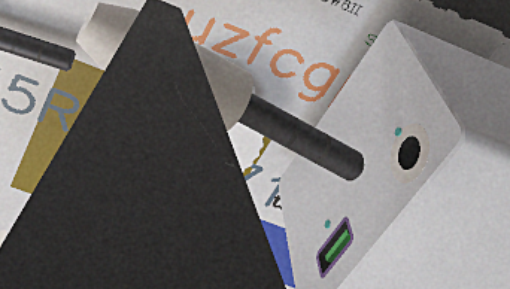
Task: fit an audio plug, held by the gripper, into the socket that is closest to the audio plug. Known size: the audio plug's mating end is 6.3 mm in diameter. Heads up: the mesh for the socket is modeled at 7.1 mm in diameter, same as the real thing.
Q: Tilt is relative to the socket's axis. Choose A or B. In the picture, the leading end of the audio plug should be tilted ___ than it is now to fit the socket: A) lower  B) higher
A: B
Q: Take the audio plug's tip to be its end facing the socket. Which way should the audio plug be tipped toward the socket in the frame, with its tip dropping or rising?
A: rising
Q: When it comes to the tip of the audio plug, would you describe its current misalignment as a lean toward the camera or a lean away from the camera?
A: Away
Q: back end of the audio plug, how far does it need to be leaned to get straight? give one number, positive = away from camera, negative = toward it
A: +4°
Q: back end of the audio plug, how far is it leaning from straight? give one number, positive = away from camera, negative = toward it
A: -4°
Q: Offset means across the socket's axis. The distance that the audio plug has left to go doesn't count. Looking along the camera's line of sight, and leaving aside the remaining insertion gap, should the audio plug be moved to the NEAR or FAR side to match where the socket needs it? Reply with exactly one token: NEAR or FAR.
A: NEAR
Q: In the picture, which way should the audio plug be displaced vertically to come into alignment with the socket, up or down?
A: Up
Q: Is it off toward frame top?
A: No
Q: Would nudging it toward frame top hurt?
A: No
